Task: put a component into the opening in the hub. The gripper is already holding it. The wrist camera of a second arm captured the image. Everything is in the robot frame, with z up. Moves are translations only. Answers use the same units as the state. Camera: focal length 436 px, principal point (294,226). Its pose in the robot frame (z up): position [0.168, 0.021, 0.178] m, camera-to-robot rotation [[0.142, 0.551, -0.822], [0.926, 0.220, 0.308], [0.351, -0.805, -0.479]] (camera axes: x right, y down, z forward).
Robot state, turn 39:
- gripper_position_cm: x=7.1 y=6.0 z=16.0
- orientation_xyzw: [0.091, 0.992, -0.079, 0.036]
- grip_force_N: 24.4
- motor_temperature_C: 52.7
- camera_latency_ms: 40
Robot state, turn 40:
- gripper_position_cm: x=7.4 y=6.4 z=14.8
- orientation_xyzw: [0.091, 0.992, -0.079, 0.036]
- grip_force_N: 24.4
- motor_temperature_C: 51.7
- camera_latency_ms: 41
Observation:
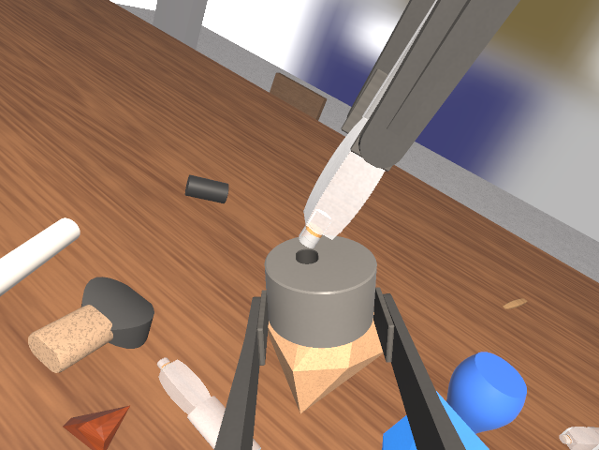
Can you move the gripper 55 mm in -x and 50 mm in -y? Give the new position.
x=1.9 y=1.4 z=14.8
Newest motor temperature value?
51.7 C
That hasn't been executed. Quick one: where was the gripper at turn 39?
x=7.1 y=6.0 z=16.0
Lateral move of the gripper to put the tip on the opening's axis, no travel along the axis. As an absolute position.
x=7.6 y=6.4 z=14.8
